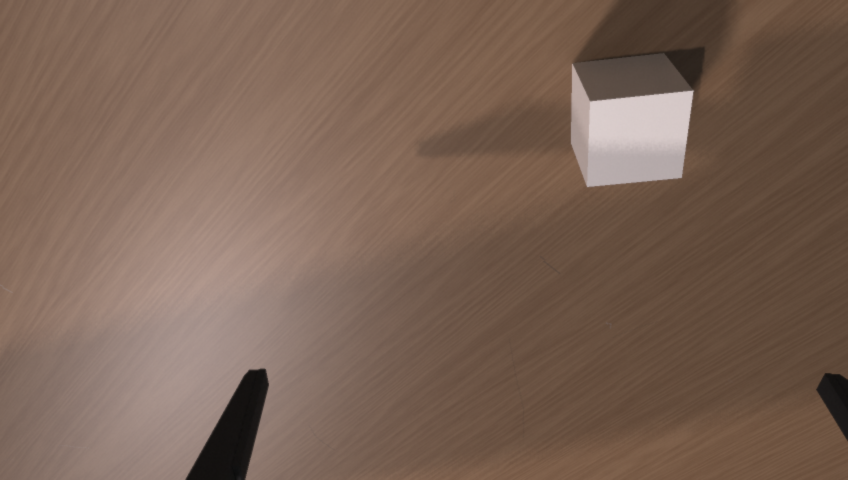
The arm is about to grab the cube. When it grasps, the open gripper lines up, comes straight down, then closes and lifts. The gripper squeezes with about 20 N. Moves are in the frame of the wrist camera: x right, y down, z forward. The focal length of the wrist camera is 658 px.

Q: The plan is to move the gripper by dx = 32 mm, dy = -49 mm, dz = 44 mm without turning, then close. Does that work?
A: Yes.

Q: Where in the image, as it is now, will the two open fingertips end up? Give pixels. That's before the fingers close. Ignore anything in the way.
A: [435, 147] and [842, 150]

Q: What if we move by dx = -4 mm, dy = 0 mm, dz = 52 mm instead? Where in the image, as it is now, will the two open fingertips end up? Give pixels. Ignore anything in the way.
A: [298, 335] and [686, 338]

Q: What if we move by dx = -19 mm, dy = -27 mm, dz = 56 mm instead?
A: [247, 235] and [626, 238]
